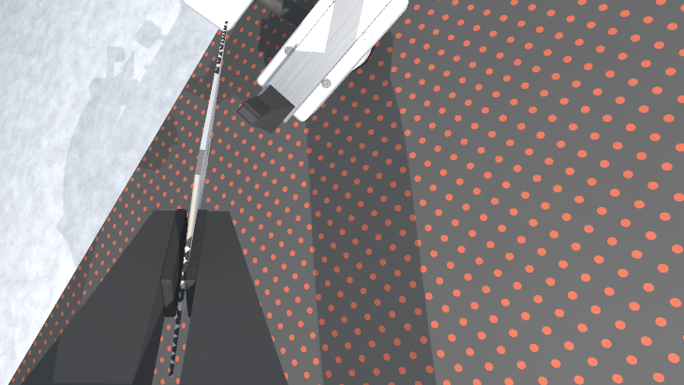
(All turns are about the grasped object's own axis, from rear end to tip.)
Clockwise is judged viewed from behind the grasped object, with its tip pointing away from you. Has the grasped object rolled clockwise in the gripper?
Yes

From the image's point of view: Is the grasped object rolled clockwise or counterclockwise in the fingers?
Clockwise

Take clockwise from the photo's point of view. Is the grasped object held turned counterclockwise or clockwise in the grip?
Clockwise

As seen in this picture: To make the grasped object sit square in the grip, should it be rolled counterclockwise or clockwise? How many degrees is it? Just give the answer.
Counterclockwise, 9 deg
